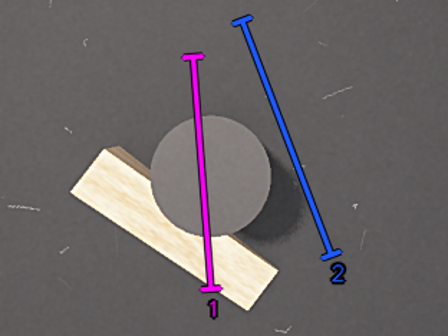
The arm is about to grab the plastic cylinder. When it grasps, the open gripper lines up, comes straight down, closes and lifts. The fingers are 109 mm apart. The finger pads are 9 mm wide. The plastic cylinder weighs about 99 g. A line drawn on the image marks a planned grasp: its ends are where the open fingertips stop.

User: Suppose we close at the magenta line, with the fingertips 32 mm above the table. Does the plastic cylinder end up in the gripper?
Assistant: Yes
